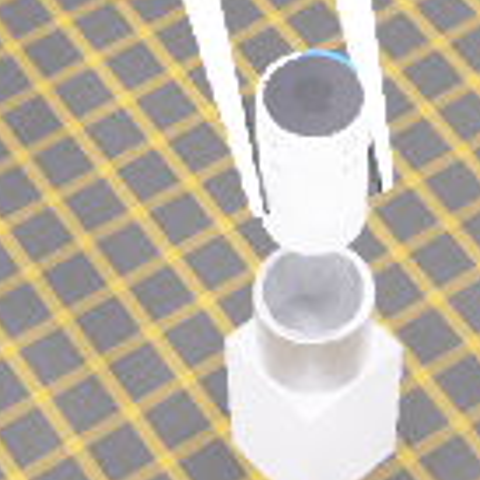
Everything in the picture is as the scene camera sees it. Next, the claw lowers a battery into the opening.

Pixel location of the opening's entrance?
(313, 289)
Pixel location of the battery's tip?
(313, 211)
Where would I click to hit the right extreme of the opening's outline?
(365, 289)
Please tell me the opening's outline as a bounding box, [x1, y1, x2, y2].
[262, 245, 364, 334]
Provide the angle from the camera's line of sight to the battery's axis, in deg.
33
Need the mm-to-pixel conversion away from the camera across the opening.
2.6
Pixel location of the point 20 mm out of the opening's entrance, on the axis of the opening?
(313, 258)
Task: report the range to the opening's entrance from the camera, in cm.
65.9 cm
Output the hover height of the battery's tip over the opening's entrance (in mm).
48.4
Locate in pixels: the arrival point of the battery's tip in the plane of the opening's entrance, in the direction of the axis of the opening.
(313, 288)
